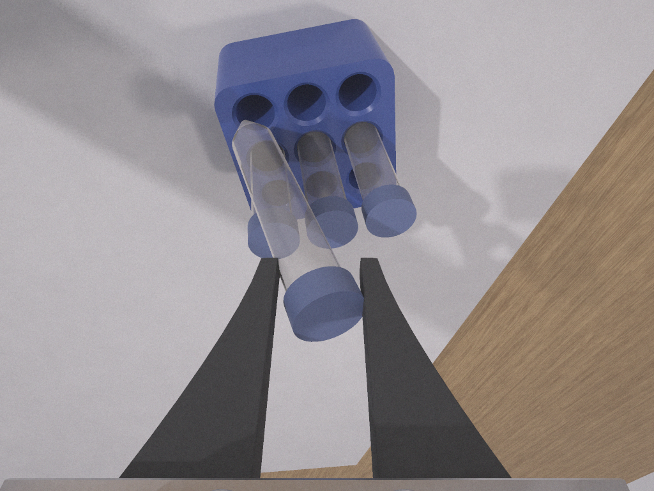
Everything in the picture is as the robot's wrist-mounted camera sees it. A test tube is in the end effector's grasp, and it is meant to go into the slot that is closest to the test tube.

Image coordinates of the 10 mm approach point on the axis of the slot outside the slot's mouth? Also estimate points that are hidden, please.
(256, 124)

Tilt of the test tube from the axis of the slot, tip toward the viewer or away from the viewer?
Away

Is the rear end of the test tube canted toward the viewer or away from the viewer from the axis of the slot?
Toward

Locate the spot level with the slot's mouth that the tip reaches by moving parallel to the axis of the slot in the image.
(245, 111)

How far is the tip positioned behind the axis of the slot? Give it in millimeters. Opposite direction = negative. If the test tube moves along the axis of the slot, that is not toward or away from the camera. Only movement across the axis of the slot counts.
-2.0

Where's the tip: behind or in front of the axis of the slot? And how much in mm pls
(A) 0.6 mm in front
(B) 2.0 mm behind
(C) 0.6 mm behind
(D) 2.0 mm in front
D

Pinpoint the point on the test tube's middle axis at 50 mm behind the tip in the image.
(270, 181)

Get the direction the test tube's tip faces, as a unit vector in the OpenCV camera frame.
[-0.34, -0.67, 0.66]

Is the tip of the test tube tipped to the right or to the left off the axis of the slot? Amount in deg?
Left, 12 deg

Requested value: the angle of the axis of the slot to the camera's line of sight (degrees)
28 deg

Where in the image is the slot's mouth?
(255, 115)

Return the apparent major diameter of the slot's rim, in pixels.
40 px

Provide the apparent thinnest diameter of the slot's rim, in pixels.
36 px

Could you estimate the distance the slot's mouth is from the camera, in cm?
23.6 cm

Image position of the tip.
(245, 124)

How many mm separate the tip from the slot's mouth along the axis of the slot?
13.5 mm
